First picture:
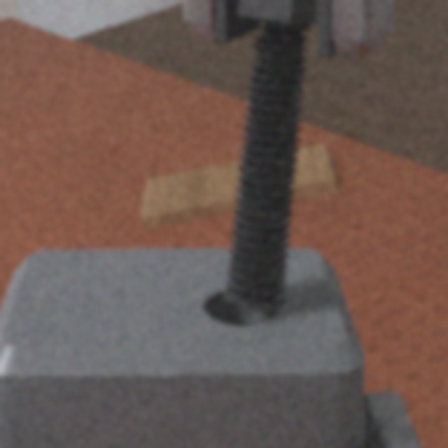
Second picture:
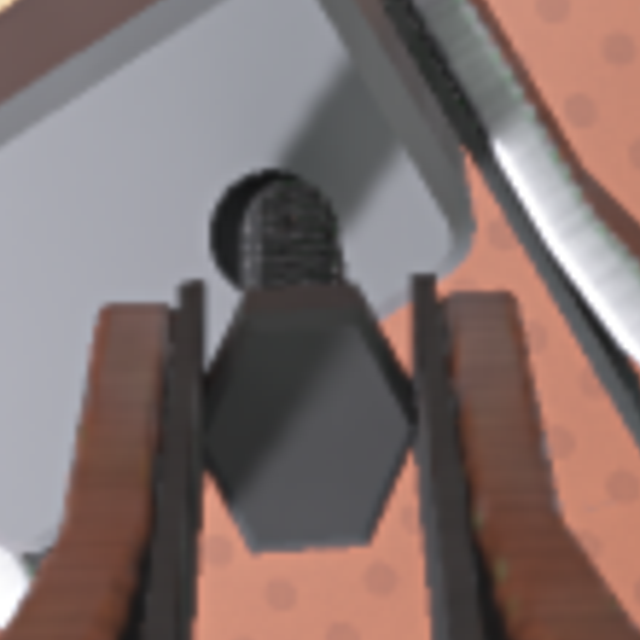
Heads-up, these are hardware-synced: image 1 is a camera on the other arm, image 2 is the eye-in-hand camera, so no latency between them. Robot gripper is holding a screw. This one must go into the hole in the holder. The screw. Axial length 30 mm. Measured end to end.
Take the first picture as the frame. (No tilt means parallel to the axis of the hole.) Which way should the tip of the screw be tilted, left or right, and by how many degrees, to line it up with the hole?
Right, 6 degrees
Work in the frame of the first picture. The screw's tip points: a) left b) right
a
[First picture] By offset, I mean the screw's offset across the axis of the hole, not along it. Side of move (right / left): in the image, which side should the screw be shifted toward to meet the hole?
Left
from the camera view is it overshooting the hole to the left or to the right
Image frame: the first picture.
to the right
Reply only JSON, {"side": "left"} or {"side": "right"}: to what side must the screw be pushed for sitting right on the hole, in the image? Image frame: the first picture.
{"side": "left"}
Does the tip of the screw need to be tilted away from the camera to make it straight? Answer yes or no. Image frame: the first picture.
yes
